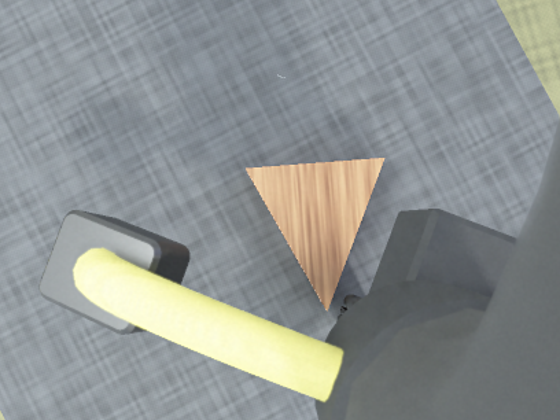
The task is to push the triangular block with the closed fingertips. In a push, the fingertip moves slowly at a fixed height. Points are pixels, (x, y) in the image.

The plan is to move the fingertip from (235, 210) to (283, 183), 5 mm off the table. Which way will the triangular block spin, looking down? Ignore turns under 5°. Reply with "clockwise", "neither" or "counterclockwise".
clockwise
